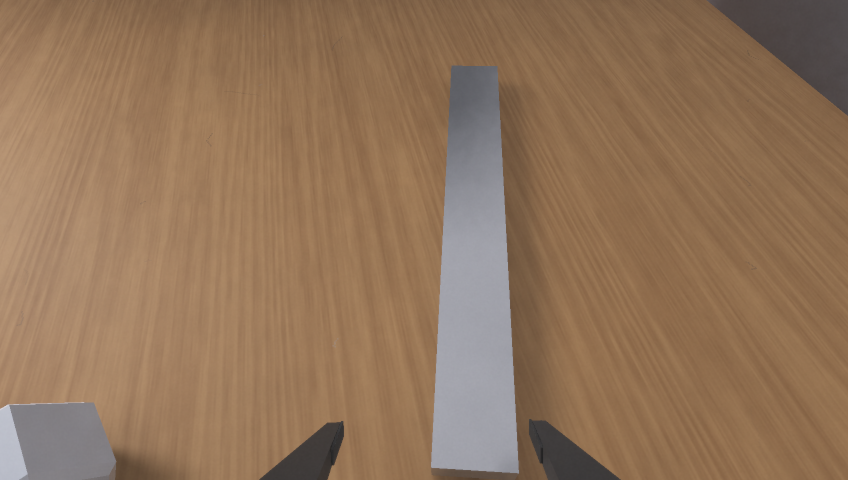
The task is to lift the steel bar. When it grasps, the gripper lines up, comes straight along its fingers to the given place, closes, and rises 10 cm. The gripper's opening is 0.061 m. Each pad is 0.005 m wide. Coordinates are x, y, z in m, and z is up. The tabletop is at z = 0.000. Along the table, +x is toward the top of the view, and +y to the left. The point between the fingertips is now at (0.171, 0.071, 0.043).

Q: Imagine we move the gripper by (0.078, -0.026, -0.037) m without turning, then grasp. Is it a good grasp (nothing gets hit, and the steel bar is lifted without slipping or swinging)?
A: No

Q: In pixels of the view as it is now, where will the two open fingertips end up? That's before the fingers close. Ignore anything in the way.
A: (425, 285) and (549, 283)

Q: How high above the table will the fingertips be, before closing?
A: 0.006 m

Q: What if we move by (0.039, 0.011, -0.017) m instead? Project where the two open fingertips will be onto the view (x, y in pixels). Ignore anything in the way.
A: (334, 341) and (483, 339)

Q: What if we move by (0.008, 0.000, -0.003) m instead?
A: (347, 405) and (524, 403)

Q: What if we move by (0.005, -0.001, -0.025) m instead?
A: (359, 433) and (520, 432)

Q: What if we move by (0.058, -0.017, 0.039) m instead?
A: (393, 218) and (575, 214)

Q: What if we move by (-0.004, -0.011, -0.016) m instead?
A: (379, 453) and (554, 452)

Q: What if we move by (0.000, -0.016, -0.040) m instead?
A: (400, 457) and (554, 455)
